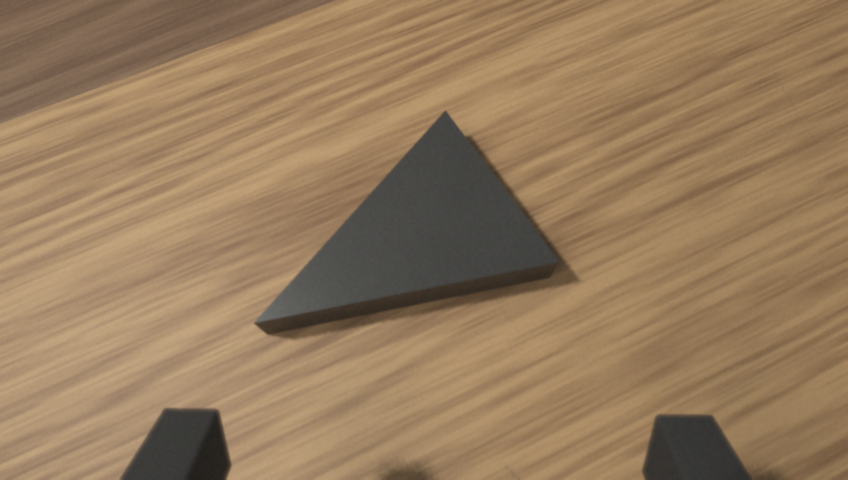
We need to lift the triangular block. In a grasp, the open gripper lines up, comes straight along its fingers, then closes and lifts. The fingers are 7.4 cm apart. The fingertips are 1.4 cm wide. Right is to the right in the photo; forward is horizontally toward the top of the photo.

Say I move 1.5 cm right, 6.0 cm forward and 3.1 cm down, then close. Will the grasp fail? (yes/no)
yes
